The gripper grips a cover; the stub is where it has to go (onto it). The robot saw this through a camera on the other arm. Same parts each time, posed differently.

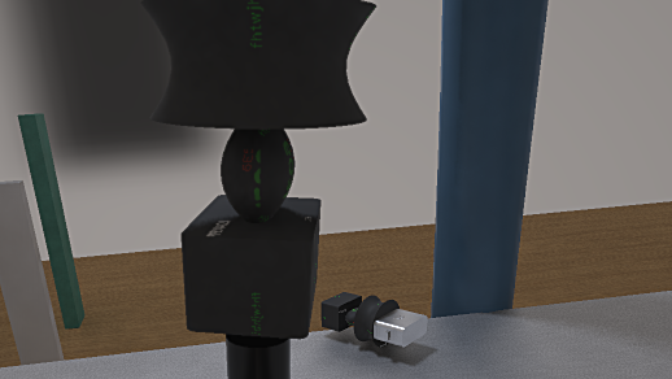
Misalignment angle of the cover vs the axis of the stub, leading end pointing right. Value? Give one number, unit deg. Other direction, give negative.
-1
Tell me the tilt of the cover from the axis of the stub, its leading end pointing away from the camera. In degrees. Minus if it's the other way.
3

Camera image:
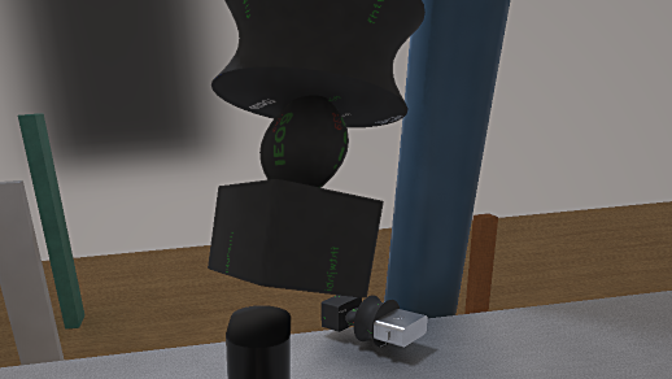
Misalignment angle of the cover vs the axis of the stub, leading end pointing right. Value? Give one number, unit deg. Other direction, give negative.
-9
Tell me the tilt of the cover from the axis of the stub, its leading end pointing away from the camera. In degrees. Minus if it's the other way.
-15

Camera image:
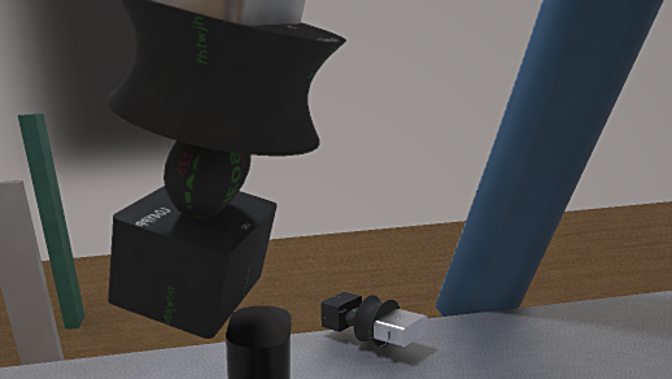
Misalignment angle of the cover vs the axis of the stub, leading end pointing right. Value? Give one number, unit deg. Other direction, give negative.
-12
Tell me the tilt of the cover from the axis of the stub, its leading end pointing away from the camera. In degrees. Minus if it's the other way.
11
